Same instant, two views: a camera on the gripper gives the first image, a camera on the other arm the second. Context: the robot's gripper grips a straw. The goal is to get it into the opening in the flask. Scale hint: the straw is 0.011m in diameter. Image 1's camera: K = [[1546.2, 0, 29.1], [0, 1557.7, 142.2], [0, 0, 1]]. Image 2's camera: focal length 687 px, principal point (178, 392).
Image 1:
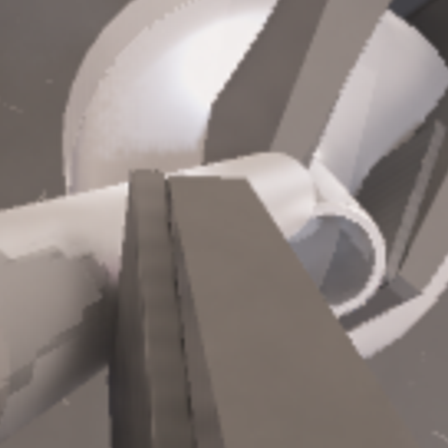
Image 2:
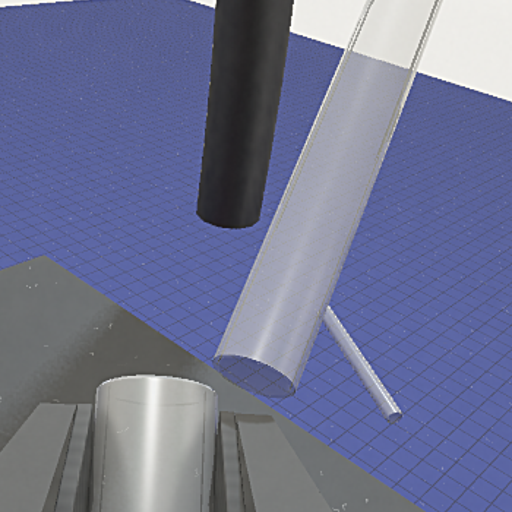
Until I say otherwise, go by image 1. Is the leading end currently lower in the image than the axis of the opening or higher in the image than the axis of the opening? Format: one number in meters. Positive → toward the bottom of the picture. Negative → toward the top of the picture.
-0.0090

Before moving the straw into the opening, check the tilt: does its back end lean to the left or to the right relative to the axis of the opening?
Left

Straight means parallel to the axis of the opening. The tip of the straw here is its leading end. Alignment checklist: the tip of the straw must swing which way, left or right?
left

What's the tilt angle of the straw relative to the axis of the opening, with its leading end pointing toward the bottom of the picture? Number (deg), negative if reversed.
11

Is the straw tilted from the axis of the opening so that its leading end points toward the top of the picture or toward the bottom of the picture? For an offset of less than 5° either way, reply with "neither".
Down
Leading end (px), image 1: (270, 196)
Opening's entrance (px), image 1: (327, 261)
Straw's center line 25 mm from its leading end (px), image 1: (241, 209)
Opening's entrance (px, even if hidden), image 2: (157, 392)
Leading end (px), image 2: (253, 377)
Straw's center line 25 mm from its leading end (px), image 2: (317, 216)
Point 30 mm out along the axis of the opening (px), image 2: (168, 181)
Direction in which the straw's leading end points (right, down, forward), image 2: [-0.38, 0.87, -0.30]
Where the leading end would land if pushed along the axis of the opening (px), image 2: (253, 393)
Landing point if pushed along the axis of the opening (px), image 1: (267, 192)
